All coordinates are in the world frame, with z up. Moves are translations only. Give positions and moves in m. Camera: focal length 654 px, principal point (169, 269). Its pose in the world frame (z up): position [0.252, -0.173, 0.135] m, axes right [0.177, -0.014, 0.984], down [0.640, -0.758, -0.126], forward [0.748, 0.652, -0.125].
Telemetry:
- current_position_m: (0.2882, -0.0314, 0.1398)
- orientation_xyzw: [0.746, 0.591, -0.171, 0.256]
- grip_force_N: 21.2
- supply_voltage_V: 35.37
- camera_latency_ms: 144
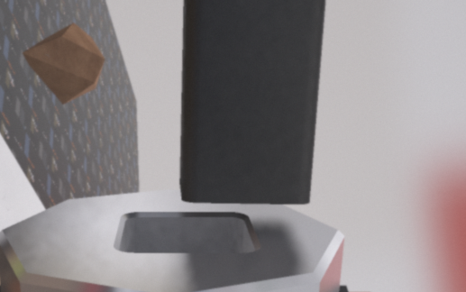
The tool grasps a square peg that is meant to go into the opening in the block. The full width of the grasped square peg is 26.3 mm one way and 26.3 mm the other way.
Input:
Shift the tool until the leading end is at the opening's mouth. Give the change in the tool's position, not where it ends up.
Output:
(-0.0017, -0.0109, -0.0121)
